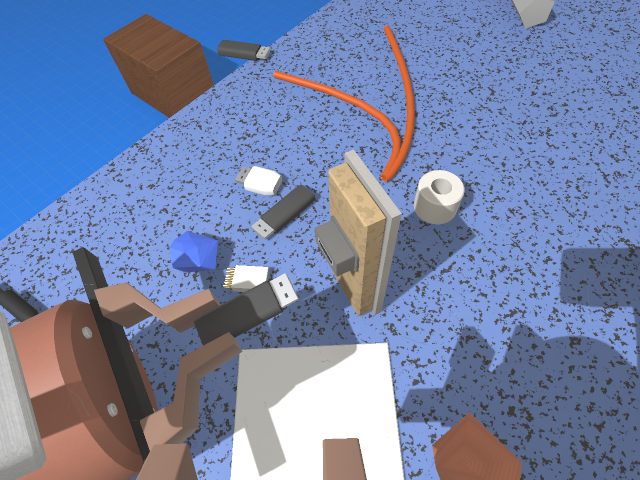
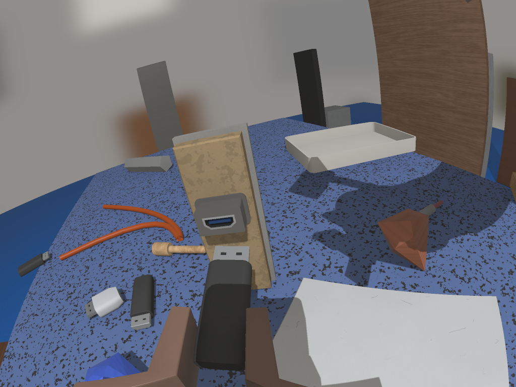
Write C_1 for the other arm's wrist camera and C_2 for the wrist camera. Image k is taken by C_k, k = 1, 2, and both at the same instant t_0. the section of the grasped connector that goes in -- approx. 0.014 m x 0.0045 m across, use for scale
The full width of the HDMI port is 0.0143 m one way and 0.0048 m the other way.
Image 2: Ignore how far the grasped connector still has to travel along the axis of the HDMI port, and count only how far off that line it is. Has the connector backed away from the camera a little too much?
No
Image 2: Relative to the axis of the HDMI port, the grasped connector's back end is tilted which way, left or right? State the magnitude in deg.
Right, 2.7 deg
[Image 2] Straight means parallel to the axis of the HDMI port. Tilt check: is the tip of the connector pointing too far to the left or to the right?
left
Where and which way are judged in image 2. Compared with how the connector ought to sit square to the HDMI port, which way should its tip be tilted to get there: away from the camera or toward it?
Away from the camera
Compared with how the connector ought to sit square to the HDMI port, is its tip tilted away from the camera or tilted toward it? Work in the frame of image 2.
Toward it
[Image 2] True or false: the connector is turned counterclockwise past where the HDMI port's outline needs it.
False
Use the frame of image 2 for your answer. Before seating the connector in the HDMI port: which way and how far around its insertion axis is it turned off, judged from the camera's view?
clockwise 7.9°
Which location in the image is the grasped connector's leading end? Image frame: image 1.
[292, 286]
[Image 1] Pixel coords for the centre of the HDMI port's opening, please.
[325, 252]
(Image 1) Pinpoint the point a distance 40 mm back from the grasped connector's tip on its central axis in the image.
[218, 326]
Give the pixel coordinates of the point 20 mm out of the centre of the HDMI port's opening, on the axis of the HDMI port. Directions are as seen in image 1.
[289, 269]
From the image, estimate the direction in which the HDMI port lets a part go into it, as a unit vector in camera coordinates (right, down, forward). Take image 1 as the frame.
[0.89, -0.40, 0.20]
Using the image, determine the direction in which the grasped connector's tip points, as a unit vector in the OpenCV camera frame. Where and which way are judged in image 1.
[0.88, -0.47, 0.02]
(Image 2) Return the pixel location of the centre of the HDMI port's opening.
[219, 222]
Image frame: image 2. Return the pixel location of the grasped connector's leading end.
[232, 249]
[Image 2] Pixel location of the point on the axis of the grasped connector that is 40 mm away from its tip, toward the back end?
[222, 341]
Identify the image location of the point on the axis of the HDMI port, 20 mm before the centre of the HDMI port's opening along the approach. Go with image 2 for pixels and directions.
[212, 248]
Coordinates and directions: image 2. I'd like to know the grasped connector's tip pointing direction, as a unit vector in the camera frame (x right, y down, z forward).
[0.03, -0.60, 0.80]
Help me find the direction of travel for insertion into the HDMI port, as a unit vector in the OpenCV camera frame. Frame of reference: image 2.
[0.04, -0.45, 0.89]
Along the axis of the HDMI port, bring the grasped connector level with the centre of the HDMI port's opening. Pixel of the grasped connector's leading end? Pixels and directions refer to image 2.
[237, 220]
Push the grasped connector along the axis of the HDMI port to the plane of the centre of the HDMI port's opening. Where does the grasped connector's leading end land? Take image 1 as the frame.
[334, 267]
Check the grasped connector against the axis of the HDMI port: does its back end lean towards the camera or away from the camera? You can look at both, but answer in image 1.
Away
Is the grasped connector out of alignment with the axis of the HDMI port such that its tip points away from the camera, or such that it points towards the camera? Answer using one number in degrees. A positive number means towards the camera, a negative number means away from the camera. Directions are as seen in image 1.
10.0
